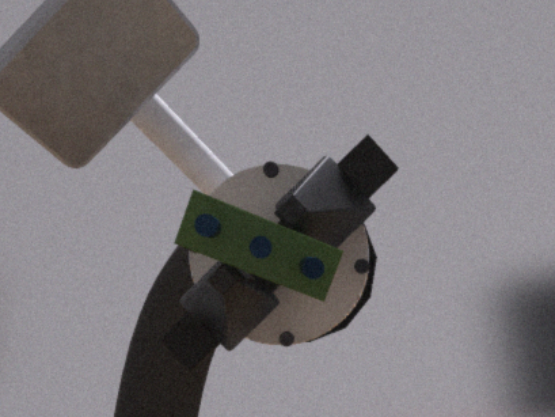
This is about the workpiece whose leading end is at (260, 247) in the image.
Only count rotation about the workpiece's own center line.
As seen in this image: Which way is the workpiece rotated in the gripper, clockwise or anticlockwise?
anticlockwise
